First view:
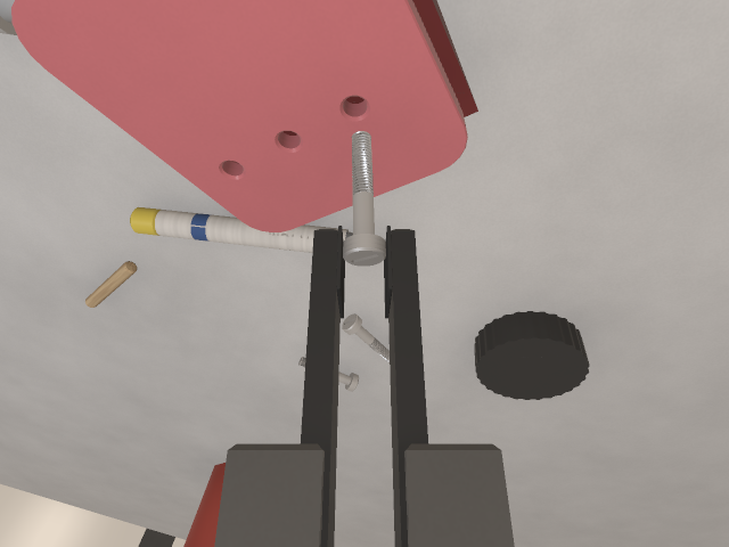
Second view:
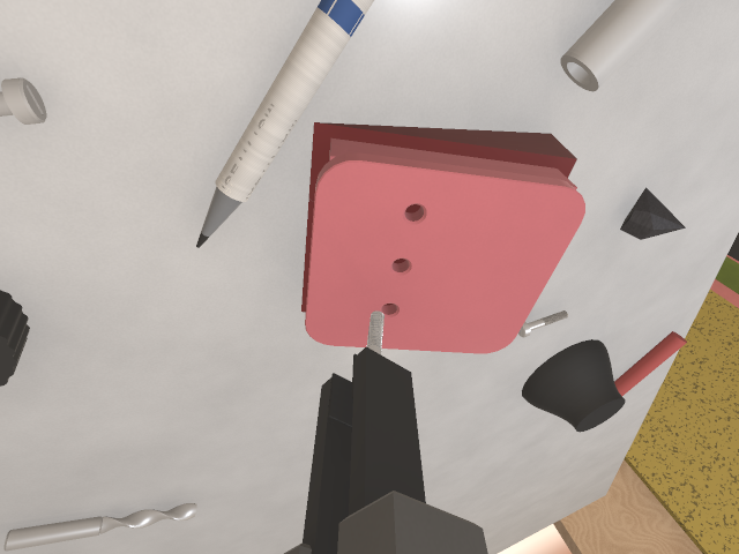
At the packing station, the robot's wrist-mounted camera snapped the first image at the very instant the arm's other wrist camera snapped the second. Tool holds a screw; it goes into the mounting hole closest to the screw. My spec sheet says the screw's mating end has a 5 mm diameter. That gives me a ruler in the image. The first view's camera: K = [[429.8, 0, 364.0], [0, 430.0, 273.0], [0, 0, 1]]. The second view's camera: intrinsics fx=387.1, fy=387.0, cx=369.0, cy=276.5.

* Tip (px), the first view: (361, 137)
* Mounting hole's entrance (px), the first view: (355, 108)
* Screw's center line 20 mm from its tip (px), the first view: (363, 207)
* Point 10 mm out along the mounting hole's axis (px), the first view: (354, 136)
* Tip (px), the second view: (377, 315)
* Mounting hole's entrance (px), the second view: (389, 310)
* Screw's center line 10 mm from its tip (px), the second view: (375, 334)
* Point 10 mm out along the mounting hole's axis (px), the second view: (392, 330)
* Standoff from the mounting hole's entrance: 4.4 mm
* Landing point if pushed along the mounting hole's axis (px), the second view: (376, 307)
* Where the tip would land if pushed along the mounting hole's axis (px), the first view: (361, 125)

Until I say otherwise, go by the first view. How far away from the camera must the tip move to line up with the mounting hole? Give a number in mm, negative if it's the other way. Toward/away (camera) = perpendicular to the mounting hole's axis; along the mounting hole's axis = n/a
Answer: -4.9

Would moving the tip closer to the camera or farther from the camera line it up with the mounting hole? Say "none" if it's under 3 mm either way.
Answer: Closer

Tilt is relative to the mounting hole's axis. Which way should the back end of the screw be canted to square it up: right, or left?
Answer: It should be canted left.

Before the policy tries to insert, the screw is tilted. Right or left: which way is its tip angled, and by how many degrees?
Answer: Left, 2 degrees

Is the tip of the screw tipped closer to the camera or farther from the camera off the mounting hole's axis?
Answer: Closer

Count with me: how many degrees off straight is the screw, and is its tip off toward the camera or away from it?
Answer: 10 degrees, toward the camera.
